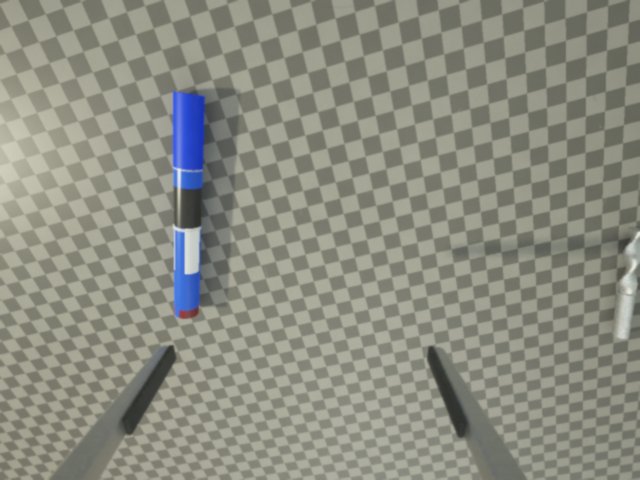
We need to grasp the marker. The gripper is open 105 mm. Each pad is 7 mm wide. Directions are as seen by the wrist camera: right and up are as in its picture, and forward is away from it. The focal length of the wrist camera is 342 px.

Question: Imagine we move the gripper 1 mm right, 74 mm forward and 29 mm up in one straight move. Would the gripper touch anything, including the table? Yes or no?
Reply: No

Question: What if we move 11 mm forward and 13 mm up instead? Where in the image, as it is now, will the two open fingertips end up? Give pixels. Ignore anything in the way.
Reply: (185, 313) and (419, 314)

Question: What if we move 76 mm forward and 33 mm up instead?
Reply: (225, 260) and (389, 261)

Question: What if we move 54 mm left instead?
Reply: (47, 351) and (297, 352)

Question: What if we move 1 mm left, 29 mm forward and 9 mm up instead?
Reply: (198, 315) and (408, 316)

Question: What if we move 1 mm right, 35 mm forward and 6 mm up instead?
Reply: (205, 317) and (407, 318)

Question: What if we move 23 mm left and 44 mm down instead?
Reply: (120, 456) and (371, 458)

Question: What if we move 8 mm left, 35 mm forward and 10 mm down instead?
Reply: (188, 348) and (389, 349)

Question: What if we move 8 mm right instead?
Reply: (195, 350) and (446, 351)
